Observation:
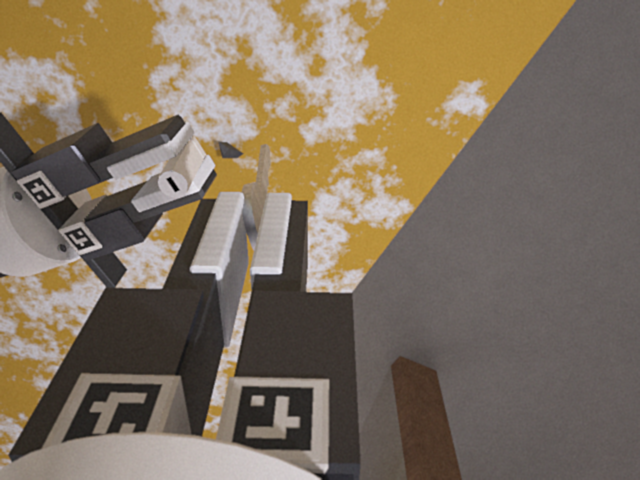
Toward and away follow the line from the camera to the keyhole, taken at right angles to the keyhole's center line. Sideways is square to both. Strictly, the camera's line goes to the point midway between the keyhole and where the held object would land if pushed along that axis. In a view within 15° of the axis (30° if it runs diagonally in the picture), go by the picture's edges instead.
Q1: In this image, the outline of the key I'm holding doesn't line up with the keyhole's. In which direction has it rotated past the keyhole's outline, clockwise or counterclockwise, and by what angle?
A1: Clockwise, 12°.
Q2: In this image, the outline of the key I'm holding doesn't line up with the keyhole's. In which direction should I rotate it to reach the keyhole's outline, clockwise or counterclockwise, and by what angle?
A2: Counterclockwise, 12°.
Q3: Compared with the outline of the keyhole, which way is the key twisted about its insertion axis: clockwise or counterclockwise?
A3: It's twisted clockwise.
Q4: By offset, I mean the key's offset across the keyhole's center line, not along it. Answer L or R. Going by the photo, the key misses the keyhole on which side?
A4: R
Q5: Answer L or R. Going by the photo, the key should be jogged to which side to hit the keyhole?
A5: L
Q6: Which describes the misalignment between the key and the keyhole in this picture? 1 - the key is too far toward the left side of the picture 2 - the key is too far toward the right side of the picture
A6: 2
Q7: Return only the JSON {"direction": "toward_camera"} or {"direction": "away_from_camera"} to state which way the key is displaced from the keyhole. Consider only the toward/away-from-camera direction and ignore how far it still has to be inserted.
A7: {"direction": "toward_camera"}
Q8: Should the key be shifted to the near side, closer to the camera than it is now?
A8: No
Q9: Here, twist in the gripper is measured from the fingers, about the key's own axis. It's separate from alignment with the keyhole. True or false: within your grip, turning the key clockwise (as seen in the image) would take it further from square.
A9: False
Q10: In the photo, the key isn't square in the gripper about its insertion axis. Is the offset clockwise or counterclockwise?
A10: Counterclockwise
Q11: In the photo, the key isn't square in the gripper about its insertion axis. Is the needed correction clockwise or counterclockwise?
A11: Clockwise
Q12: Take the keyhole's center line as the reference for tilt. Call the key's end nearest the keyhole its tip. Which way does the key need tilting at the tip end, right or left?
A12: Right
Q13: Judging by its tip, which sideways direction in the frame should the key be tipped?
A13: Right
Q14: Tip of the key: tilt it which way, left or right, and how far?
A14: 5° to the right
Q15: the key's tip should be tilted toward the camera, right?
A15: no
